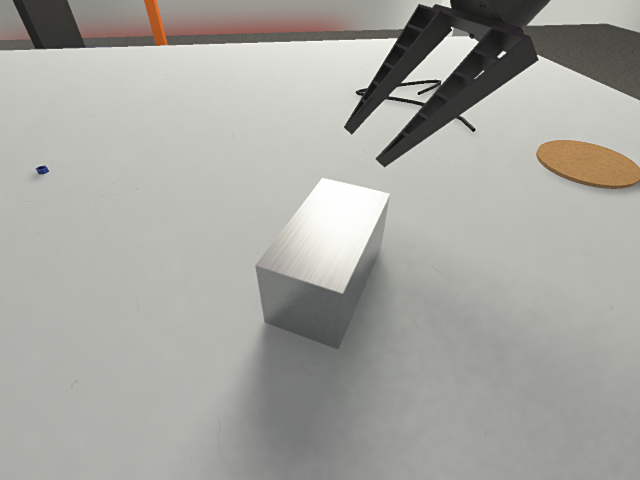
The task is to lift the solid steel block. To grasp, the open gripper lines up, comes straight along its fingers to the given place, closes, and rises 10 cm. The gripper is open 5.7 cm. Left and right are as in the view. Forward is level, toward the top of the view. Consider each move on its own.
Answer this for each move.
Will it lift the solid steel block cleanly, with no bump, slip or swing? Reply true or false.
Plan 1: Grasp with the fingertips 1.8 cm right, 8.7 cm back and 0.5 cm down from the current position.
false
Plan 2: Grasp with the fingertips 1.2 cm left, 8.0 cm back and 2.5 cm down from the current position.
false
